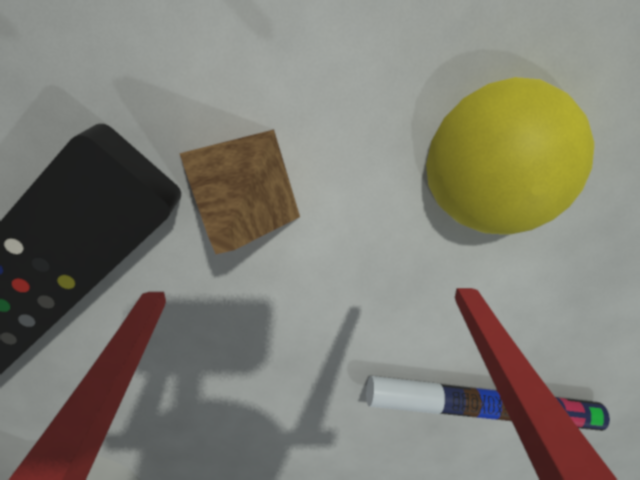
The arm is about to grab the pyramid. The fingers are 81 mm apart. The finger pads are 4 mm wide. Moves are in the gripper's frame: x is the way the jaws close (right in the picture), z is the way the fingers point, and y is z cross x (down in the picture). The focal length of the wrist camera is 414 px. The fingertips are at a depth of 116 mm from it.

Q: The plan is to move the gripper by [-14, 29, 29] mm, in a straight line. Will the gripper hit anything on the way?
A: No

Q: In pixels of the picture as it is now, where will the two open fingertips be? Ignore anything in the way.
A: [165, 310] and [382, 307]

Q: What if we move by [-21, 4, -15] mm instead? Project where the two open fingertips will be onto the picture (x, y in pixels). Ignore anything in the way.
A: [67, 347] and [389, 343]

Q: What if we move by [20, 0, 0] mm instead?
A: [237, 295] and [525, 292]

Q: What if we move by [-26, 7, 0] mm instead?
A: [75, 316] and [360, 312]

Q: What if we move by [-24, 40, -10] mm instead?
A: [98, 422] and [365, 418]
